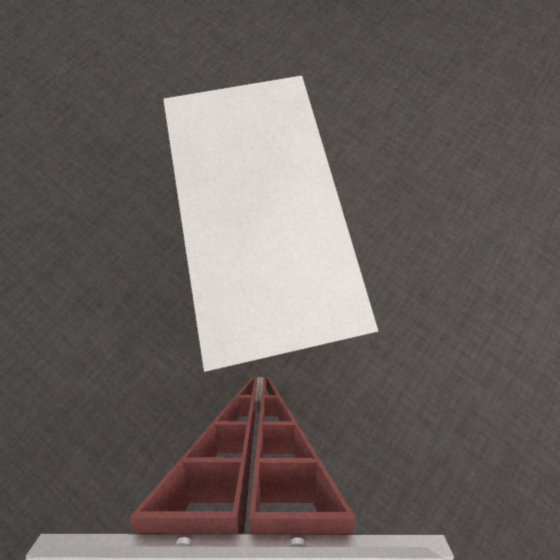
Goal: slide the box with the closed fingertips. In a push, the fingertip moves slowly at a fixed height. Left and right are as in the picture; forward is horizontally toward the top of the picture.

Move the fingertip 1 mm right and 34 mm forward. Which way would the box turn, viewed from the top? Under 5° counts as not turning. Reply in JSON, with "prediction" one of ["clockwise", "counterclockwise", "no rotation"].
{"prediction": "no rotation"}

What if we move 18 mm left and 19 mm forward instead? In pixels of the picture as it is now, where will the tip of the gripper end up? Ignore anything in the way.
(233, 350)
